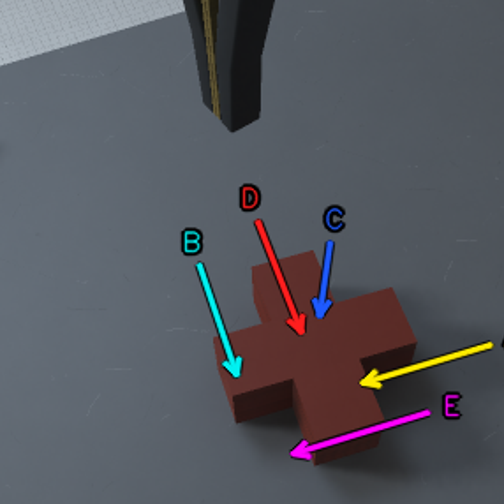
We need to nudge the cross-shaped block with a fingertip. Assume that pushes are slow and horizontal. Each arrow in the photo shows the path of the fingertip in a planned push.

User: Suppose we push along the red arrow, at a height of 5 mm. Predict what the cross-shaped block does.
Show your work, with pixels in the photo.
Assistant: The push goes from (258, 222) to (300, 331).
In the photo, it goes mostly down.
The center of mass is at (313, 355). Projected to the push's height, it's at (313, 365).
The push's line passes through the center of mass.
Pushing down, through the center of mass, slides it with almost no turn.
Answer: It slides along with almost no turn.
